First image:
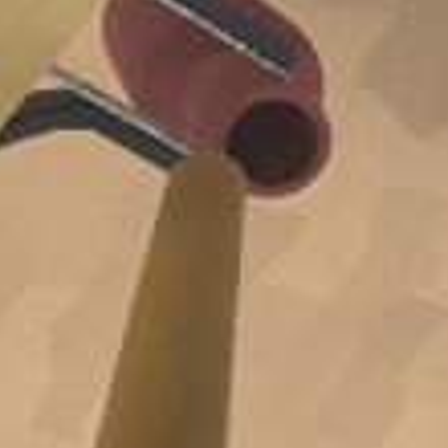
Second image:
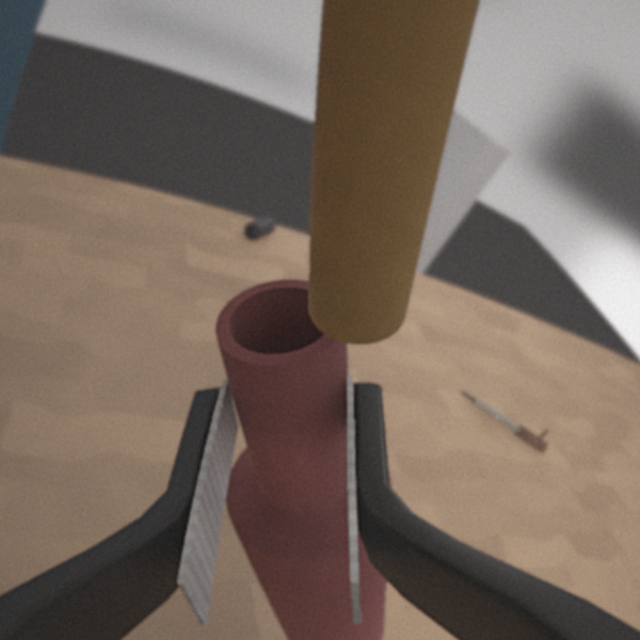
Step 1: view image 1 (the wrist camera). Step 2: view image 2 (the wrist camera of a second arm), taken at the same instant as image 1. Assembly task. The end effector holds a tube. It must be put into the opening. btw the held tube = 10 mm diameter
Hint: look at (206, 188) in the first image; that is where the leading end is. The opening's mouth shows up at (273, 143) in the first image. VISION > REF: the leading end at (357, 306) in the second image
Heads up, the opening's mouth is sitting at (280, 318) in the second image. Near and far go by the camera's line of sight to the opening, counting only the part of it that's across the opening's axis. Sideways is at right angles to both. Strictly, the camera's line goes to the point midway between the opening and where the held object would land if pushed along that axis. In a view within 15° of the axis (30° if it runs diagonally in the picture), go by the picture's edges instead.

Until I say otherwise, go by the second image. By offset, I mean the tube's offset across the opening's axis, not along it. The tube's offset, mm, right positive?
8.4 mm
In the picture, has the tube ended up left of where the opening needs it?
No
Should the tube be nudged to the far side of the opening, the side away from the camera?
Yes
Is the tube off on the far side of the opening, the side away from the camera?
No
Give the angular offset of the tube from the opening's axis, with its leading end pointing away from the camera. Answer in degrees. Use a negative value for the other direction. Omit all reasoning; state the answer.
9
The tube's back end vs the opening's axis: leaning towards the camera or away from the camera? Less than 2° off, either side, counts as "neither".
towards
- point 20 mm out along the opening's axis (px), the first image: (303, 180)
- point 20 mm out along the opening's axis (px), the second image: (260, 157)
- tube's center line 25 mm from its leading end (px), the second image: (388, 76)
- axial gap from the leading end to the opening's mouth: 5.4 mm
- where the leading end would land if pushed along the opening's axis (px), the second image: (358, 344)
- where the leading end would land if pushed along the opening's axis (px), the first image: (200, 178)
